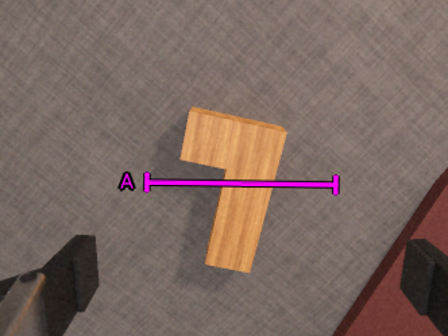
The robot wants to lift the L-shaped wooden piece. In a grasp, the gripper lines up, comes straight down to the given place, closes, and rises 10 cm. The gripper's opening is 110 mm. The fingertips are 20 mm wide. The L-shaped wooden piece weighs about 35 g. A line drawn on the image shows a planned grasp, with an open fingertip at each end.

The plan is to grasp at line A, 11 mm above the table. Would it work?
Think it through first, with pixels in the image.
Open fingertips: (146, 182) and (335, 184)
Way in: clear.
The fingers overlap it by 8 mm from their tips.
Width at the pads: 30 mm
Once gripped, the pads press on it about 5° from head-on.
Weight: about 35 g
Center of mass: (235, 182), 6 mm horizontally from the middle of where it's gripped
The pads can hold that.
Answer: Yes.
